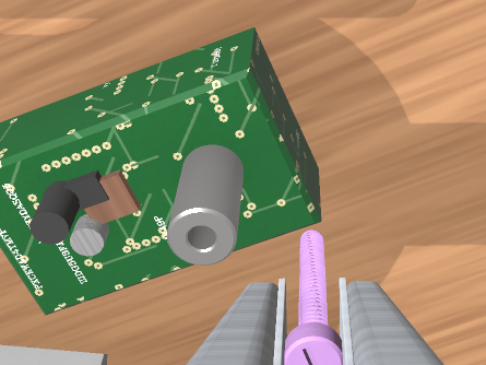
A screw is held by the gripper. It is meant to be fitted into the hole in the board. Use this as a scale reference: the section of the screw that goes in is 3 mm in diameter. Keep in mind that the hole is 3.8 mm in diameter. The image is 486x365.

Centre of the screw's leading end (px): (312, 240)
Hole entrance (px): (201, 238)
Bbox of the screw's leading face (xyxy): [300, 229, 323, 250]
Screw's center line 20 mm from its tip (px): (313, 333)
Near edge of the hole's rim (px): (202, 227)
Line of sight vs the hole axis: 37°
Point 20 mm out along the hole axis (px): (182, 349)
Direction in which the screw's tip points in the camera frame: [0.00, -0.22, 0.98]
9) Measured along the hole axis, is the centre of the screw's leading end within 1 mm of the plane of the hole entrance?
No
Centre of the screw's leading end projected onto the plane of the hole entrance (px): (310, 202)
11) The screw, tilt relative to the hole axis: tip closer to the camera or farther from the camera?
Farther
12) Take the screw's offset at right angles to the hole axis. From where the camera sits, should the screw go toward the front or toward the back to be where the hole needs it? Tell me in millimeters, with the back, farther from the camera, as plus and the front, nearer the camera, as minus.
+7 mm
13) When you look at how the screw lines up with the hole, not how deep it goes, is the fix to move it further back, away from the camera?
Yes
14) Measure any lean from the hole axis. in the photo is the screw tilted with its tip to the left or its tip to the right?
right
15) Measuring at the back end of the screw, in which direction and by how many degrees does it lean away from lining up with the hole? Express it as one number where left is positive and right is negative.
+2°
